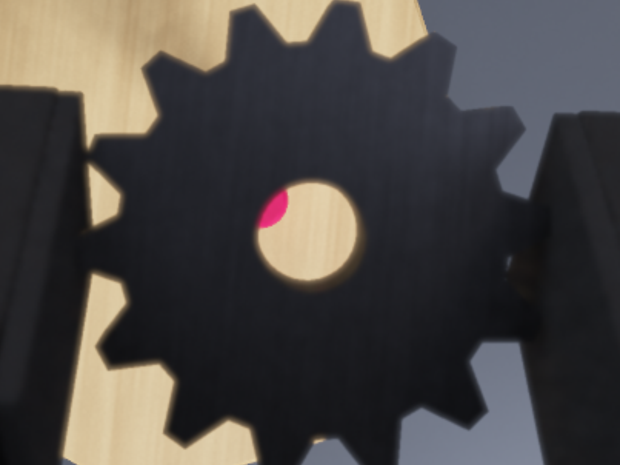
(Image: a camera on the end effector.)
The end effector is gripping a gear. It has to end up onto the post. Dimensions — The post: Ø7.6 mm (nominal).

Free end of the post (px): (260, 200)
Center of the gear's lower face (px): (306, 229)
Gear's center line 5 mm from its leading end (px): (310, 234)
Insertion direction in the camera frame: [0.01, 0.09, 1.00]
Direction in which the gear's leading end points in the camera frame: [0.01, 0.09, 1.00]
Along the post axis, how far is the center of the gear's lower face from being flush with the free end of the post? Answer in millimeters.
Can't tell exactly when looking along the axis: probably 33 to 49 mm. A side view would help.
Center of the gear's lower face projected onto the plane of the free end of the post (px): (285, 197)
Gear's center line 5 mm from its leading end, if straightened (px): (310, 234)
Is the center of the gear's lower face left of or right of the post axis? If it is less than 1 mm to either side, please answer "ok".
Right
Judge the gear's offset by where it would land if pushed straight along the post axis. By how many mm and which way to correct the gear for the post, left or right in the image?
3 mm left
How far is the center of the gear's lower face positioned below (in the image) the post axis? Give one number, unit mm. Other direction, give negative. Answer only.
0
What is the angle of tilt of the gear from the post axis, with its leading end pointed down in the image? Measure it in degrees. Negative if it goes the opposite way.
0
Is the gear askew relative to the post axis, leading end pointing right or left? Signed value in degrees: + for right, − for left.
0
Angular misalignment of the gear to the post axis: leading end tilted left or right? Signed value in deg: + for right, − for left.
0
